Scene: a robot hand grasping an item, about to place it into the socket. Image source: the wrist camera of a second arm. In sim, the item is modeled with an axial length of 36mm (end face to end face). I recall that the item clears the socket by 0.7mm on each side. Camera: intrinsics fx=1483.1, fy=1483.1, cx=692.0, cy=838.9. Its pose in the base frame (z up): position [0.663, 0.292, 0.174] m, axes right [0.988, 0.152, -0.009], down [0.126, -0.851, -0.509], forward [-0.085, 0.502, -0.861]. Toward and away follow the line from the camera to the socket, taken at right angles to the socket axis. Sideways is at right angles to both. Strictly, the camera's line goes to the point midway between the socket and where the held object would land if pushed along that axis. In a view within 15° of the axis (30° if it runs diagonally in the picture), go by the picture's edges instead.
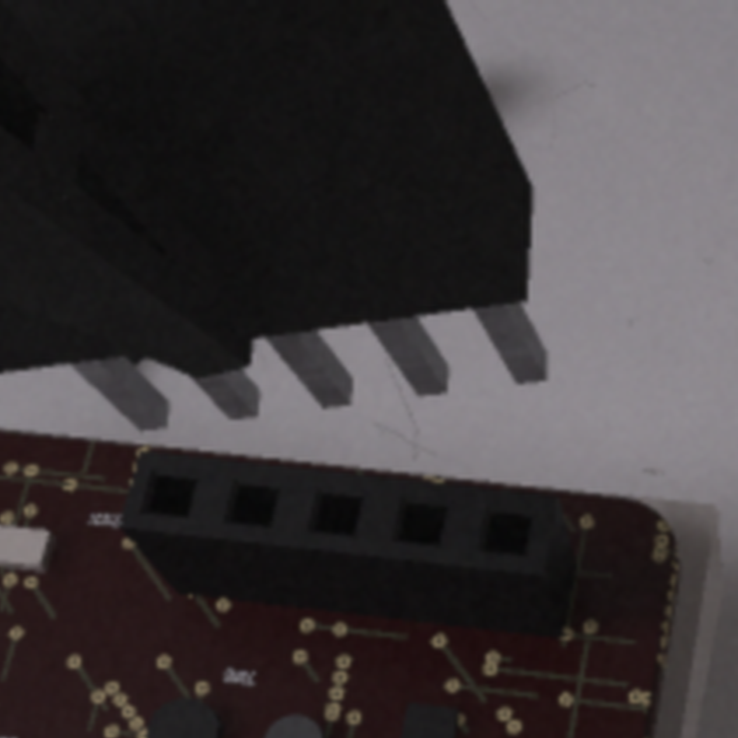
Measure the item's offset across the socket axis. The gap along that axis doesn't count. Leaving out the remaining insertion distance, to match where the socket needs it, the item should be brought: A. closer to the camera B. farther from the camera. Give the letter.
B
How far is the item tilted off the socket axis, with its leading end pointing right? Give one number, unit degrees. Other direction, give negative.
9
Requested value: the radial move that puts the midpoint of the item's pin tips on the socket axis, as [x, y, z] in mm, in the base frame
[-6.0, 0.1, 0.0]
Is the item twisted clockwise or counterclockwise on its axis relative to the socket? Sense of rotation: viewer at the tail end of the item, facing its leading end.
counterclockwise
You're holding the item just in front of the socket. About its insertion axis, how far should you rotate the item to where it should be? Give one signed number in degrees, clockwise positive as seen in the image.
+8°
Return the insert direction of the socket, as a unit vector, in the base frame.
[0.00, 0.26, -0.97]
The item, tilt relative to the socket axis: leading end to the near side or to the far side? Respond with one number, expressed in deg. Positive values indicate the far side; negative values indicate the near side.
-6
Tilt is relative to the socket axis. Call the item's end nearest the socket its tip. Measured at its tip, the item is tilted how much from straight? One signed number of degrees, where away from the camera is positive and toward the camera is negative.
-6°
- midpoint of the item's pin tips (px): [338, 393]
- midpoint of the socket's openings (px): [337, 511]
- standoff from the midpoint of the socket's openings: 20 mm
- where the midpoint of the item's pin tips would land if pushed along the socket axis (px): [400, 519]
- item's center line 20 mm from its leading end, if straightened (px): [253, 221]
